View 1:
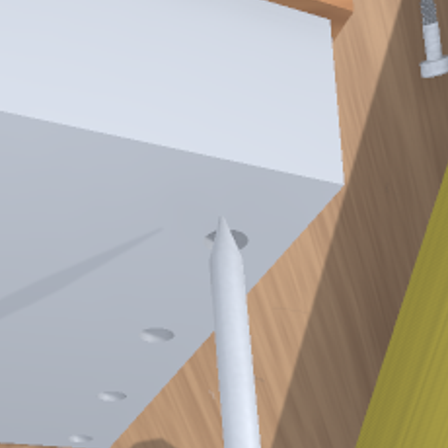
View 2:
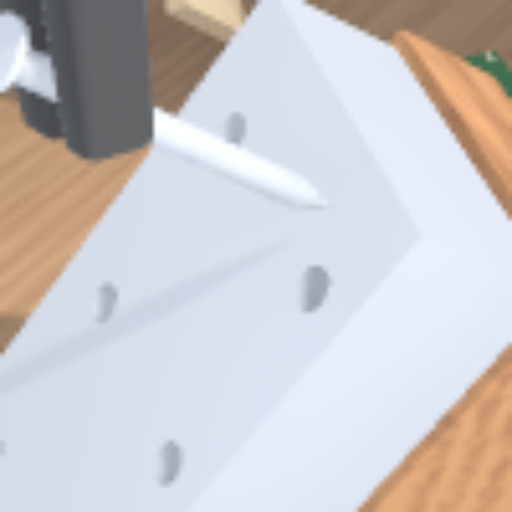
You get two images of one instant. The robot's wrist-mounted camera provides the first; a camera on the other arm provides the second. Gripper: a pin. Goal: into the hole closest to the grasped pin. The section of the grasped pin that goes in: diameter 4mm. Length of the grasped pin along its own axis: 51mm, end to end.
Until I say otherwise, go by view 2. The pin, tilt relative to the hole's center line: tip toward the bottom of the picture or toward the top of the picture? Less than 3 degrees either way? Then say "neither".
neither
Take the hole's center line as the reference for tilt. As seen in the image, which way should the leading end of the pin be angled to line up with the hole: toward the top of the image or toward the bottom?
top
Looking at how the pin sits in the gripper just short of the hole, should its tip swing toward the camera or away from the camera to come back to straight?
Its tip should swing 3° toward the camera.
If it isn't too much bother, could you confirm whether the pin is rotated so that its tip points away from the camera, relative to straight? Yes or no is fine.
Yes
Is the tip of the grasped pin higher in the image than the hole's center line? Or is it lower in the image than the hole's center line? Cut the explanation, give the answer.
Higher
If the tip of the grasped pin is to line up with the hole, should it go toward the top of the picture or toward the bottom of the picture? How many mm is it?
Down, 10 mm
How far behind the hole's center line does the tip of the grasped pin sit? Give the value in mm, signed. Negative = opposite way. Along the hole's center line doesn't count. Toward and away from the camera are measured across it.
-1
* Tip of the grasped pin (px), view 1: (221, 217)
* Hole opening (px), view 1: (225, 241)
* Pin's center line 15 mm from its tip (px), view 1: (231, 329)
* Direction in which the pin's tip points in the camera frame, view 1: [-0.08, -0.94, 0.32]
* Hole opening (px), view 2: (312, 288)
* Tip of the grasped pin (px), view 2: (329, 207)
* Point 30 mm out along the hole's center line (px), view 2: (119, 217)
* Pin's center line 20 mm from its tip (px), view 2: (210, 152)
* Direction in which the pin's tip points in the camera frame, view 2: [0.73, 0.24, 0.64]
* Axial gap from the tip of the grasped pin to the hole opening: 3 mm
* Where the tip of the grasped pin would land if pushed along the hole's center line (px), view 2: (344, 214)
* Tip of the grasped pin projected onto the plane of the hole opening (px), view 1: (221, 198)
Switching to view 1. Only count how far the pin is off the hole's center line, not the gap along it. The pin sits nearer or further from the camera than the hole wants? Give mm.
Nearer, 10 mm.
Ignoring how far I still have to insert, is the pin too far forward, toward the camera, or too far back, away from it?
It's too far forward.
